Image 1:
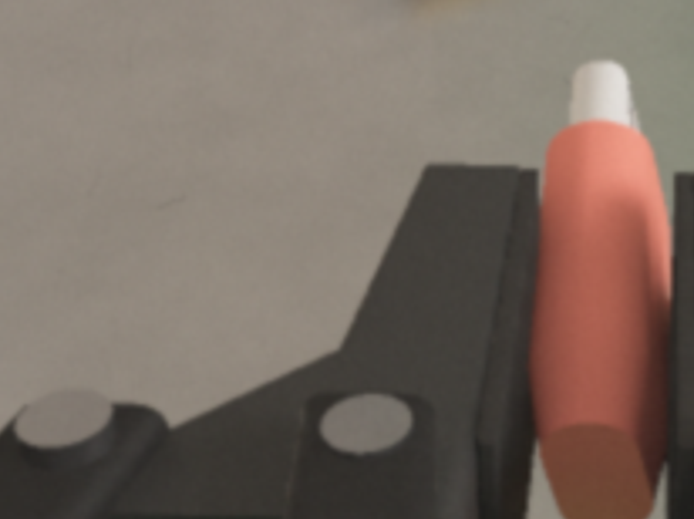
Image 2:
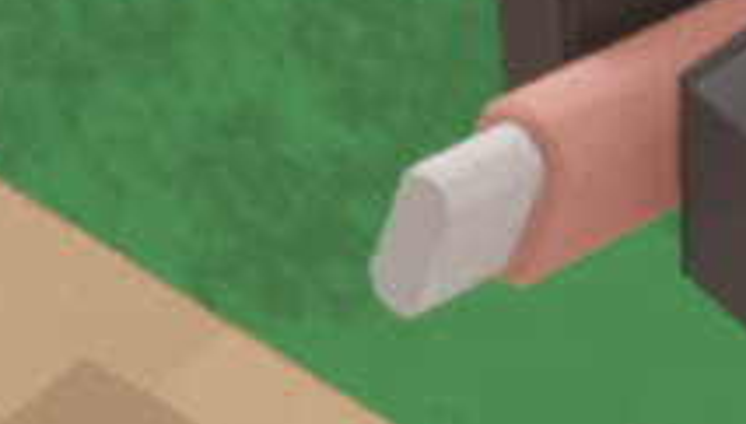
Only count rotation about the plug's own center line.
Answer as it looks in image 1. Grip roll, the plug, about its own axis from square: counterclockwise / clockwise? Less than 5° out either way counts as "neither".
Counterclockwise
